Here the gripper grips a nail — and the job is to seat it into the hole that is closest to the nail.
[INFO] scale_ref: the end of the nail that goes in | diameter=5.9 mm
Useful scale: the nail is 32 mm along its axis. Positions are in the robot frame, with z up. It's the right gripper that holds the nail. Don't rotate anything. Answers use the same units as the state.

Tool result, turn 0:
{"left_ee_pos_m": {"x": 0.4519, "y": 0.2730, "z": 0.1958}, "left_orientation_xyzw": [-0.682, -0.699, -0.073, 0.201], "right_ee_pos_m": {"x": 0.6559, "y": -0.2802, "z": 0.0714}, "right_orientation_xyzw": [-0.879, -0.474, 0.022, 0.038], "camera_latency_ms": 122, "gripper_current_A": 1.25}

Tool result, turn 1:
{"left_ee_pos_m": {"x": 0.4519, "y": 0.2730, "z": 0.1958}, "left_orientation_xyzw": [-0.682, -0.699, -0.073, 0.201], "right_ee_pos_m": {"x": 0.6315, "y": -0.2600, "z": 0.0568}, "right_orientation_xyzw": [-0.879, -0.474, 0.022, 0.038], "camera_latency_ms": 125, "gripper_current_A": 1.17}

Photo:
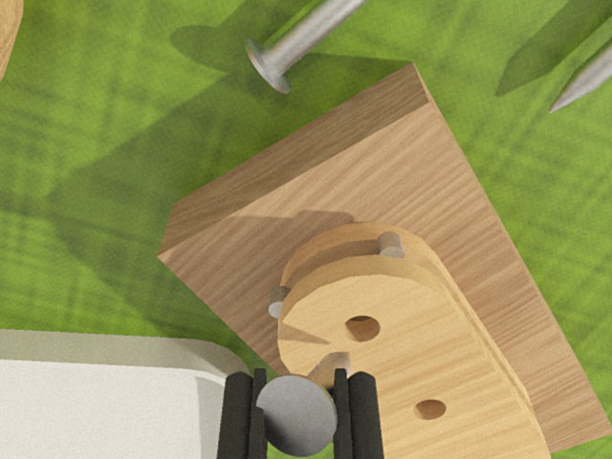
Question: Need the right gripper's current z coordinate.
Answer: 0.0568

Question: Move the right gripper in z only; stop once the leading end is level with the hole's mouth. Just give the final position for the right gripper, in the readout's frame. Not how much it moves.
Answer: {"x": 0.6315, "y": -0.2600, "z": 0.0544}
